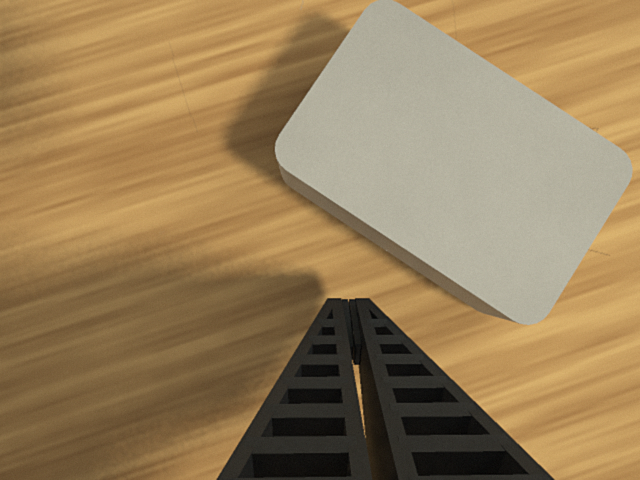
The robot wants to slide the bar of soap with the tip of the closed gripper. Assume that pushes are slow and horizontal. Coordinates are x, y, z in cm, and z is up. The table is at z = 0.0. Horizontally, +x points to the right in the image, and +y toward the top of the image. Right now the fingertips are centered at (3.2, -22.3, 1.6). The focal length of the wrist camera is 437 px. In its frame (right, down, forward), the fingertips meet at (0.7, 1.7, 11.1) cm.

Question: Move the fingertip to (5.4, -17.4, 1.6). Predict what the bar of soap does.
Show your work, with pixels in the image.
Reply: The push goes from (347, 307) to (433, 118).
In the image, it goes mostly up.
The center of mass is at (441, 169). Projected to the push's height, it's at (446, 166).
The push's line passes left of the center of mass.
Pushing up, left of the center of mass, turns it clockwise.
Answer: It slides, and turns clockwise by about 20° (seen from above).
